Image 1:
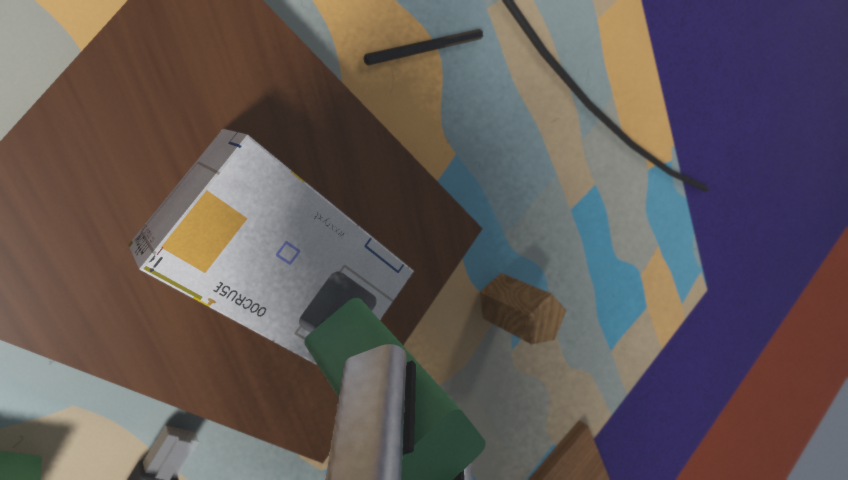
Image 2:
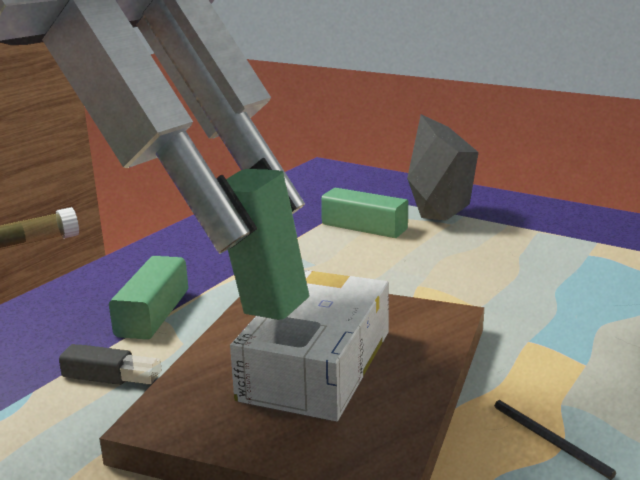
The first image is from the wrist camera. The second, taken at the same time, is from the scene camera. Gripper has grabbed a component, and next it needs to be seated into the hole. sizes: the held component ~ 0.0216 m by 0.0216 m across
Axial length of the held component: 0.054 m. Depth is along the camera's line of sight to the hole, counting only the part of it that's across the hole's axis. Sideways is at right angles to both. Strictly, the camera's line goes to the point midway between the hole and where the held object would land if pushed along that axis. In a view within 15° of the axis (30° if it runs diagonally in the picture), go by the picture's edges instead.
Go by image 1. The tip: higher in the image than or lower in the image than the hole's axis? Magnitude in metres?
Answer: Lower, 0.0049 m
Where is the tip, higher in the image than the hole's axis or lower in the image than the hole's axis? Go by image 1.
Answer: Lower
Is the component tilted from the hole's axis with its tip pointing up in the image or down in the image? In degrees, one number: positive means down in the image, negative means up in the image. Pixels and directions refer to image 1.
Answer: -8
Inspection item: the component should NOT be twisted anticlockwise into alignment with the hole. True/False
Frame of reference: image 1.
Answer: False
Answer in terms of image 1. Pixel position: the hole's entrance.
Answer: (339, 311)
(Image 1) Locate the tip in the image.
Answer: (346, 337)
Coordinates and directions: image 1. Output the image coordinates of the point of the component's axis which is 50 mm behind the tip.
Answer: (430, 445)
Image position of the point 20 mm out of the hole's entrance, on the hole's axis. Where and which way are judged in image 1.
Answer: (367, 333)
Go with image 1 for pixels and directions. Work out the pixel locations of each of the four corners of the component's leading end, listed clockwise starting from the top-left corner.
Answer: (300, 341), (356, 294), (388, 333), (337, 378)
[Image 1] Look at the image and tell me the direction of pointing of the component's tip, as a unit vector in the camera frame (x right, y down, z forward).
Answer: [-0.53, -0.39, 0.75]
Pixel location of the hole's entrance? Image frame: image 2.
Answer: (289, 331)
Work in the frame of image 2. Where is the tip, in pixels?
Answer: (276, 303)
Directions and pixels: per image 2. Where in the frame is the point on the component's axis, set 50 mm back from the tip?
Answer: (250, 190)
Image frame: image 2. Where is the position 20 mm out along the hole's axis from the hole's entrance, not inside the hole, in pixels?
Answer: (287, 287)
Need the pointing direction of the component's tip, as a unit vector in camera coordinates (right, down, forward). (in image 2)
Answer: [0.18, 0.90, 0.40]
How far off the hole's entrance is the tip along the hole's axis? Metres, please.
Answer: 0.0121 m
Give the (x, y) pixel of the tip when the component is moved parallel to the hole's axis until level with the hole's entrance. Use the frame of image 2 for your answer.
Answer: (278, 329)
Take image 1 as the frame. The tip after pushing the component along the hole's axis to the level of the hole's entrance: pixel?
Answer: (330, 323)
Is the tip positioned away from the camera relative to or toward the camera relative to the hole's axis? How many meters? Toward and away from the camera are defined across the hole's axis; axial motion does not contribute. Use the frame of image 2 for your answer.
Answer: Away, 0.0019 m
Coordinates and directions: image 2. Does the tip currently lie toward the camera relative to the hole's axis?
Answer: No
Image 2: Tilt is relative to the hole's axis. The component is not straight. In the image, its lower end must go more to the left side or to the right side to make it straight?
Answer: left
